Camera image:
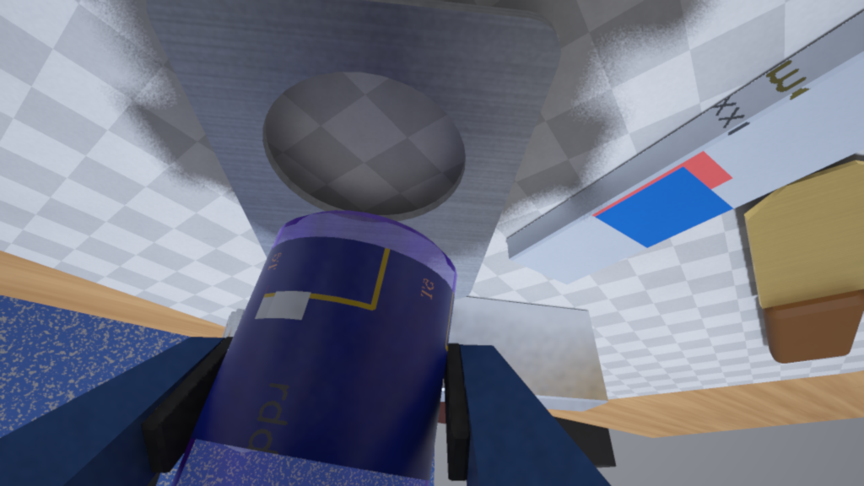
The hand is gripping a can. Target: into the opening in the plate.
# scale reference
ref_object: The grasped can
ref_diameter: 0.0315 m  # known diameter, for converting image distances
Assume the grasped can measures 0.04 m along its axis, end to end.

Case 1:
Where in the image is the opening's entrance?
[366, 162]
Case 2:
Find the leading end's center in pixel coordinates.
[370, 256]
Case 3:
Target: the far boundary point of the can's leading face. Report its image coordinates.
[365, 285]
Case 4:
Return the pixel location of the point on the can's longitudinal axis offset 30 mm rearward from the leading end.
[319, 443]
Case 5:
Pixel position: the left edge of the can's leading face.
[293, 237]
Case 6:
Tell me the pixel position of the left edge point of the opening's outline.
[263, 144]
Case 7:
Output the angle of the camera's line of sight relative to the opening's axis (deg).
45°
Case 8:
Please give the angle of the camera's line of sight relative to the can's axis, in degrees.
63°
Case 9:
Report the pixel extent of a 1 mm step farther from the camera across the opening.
3.8
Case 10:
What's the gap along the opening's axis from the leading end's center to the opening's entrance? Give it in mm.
16.4 mm
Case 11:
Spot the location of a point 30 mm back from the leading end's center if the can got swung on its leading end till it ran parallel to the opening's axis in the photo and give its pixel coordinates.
[345, 445]
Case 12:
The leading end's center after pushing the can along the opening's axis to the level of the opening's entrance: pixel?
[379, 187]
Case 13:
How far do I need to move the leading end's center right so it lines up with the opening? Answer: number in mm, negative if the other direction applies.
-3.1
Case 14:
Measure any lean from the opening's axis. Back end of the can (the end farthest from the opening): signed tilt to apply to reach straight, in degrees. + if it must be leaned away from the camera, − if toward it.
-5°
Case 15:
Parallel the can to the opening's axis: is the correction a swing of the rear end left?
No
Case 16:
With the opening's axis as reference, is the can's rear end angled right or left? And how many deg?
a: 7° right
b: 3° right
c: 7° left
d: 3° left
c
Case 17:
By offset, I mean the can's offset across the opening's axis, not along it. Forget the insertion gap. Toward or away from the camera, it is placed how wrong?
Too far away from the camera
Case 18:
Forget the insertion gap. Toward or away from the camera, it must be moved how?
Toward the camera
